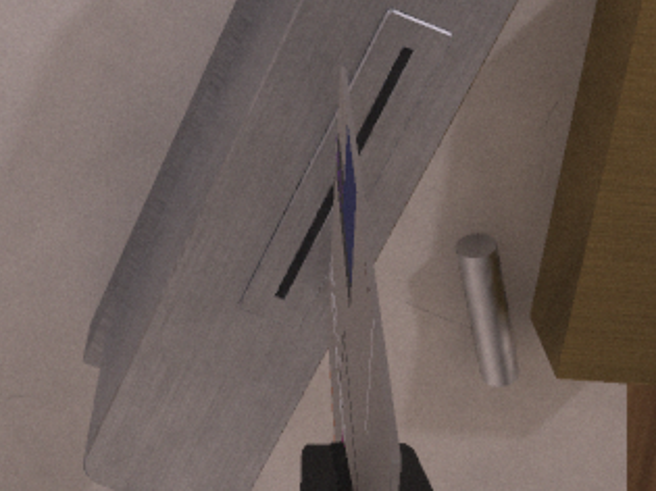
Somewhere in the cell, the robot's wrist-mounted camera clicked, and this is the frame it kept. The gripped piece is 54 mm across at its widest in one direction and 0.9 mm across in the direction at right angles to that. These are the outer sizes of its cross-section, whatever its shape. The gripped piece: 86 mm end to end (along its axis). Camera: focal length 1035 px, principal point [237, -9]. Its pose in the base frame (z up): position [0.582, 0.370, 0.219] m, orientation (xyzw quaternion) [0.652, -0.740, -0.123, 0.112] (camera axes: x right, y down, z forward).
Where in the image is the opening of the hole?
[341, 179]
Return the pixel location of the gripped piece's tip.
[335, 203]
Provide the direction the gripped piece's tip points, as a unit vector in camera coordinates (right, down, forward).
[0.04, -0.35, 0.94]
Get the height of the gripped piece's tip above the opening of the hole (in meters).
0.0038
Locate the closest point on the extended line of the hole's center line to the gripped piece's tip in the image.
[343, 189]
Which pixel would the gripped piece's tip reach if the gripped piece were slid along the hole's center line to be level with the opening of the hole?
[333, 192]
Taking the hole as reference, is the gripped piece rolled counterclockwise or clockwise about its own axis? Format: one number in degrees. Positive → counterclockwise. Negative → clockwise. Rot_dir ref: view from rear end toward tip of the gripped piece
22
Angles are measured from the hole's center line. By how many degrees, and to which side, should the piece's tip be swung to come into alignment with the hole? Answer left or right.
3 degrees, left
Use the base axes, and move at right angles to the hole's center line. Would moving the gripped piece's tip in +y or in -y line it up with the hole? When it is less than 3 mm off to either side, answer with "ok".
ok
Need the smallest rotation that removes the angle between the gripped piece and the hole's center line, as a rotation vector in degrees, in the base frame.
[3, 1, 0]
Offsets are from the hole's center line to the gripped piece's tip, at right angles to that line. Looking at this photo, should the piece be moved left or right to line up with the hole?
It should be moved right.
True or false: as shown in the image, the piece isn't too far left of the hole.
False
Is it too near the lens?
No
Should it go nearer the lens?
Yes
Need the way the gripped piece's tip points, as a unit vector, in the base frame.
[0.02, -0.05, -1.00]
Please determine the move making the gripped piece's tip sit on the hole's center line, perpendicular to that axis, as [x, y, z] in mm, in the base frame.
[2.7, -1.6, 0.0]
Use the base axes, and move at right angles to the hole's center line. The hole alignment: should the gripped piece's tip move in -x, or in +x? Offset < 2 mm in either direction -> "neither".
+x
